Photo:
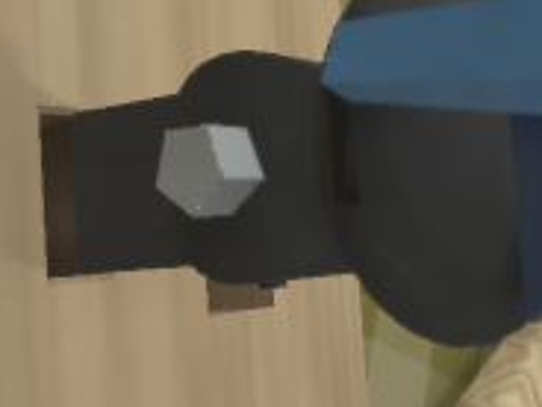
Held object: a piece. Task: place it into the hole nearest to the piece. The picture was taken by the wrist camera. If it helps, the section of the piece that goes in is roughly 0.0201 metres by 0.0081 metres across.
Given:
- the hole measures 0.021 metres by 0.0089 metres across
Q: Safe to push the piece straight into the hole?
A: Yes. It's lined up and straight, so push it straight in.

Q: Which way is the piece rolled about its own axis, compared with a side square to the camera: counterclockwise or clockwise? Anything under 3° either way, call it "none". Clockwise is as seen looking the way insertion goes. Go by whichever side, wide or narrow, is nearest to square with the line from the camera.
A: clockwise

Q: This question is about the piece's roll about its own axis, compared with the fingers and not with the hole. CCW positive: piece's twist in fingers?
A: +19.0°

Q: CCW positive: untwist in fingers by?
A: -19.0°
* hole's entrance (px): (76, 194)
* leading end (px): (98, 194)
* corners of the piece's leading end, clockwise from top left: (70, 118), (117, 122), (125, 267), (78, 270)
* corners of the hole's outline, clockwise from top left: (43, 112), (99, 117), (108, 273), (52, 278)
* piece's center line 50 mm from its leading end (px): (433, 151)
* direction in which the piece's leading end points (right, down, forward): [-0.86, 0.09, 0.51]

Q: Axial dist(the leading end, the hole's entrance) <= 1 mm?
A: no
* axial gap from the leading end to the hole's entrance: 4 mm
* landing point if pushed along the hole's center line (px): (78, 196)
